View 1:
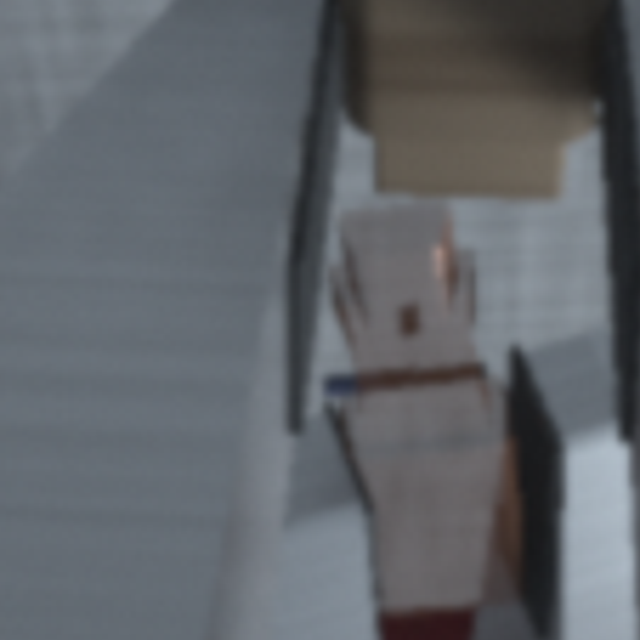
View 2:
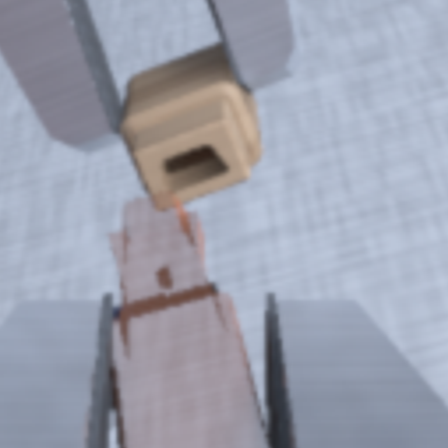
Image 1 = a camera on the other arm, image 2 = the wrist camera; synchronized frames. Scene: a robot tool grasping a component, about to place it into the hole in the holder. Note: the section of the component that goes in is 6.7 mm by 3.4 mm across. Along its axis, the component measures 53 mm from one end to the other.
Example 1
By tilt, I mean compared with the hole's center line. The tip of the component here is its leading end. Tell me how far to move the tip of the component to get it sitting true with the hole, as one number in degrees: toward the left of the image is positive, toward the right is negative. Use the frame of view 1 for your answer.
-4.2°
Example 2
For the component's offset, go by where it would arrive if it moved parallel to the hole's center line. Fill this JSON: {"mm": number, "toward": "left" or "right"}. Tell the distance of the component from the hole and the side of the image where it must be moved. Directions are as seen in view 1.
{"mm": 4, "toward": "right"}
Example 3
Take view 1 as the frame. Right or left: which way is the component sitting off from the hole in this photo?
left
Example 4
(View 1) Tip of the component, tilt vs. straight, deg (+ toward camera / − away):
4.3°
